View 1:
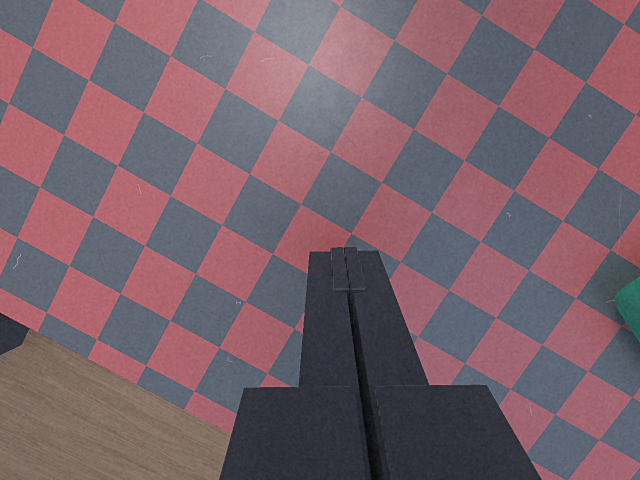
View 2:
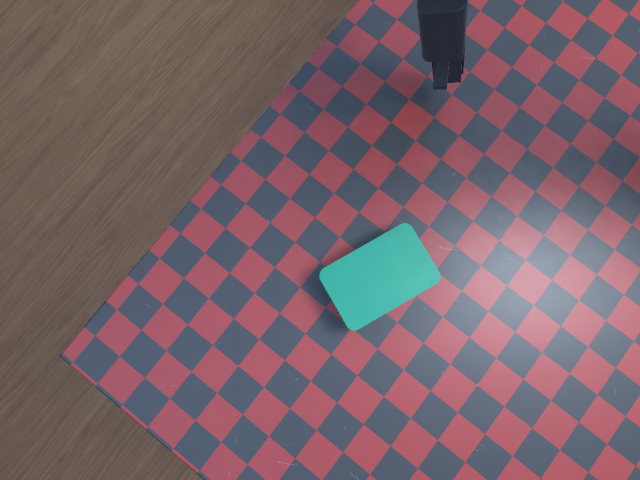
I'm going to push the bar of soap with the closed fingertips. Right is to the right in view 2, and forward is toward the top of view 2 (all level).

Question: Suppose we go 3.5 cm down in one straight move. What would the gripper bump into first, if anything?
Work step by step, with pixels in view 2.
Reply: Path of the gripper's tip: (448, 69) to (438, 87)
Height above the table: 3.3 cm to -0.1 cm
After 3.0 cm, a finger hits the table at (425, 89).
Answer: The table
